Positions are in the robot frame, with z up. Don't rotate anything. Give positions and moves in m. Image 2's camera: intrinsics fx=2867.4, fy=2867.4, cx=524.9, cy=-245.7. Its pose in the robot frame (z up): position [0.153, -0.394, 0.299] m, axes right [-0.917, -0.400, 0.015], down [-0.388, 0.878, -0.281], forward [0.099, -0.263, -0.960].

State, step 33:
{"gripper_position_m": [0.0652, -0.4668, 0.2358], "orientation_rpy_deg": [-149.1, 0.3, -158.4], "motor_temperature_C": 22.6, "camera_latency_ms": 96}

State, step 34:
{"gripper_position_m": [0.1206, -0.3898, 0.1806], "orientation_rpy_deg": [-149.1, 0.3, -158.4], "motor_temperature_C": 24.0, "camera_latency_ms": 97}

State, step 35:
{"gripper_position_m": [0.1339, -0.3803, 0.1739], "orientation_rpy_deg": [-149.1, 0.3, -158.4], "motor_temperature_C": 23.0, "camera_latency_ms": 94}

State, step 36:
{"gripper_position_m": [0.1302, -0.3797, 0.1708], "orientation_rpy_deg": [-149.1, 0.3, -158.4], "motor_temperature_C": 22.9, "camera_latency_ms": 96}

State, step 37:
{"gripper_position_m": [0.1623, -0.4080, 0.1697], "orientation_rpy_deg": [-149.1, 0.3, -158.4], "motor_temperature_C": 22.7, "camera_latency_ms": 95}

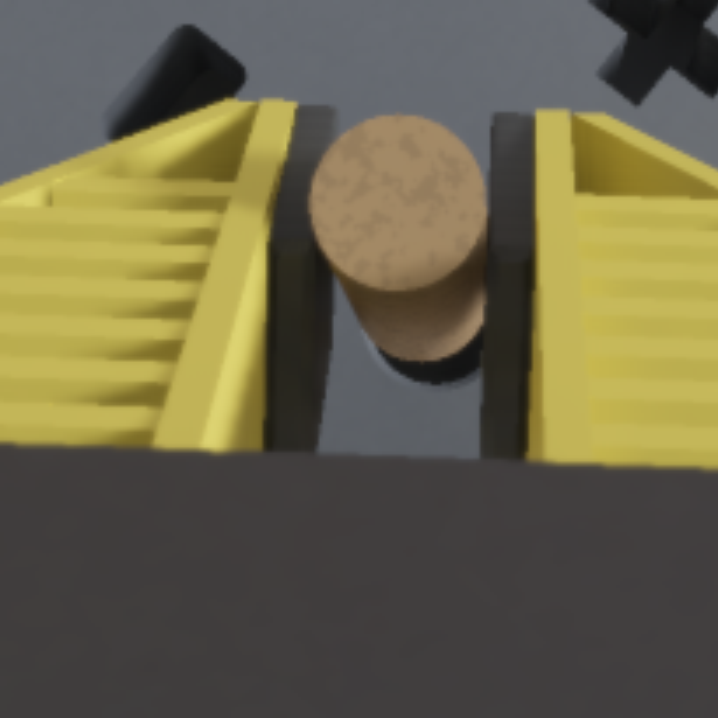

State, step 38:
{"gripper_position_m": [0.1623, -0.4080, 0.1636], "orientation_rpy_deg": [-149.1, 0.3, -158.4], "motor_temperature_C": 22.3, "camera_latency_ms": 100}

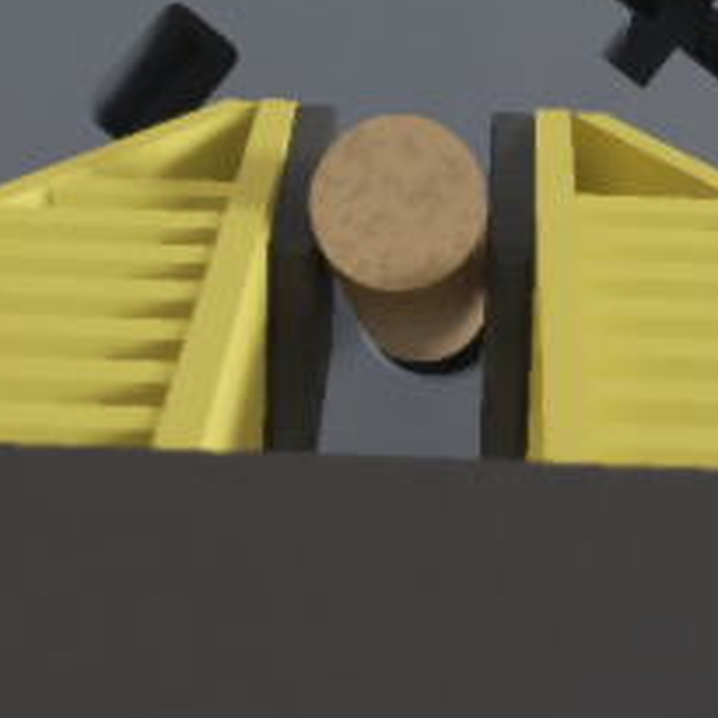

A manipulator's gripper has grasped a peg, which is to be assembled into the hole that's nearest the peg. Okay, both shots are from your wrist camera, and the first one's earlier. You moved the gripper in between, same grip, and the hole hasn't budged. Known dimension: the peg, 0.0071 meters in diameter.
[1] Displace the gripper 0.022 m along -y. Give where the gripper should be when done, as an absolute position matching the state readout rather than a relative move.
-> [0.1623, -0.4300, 0.1636]

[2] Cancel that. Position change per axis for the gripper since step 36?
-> [0.0321, -0.0283, -0.0072]
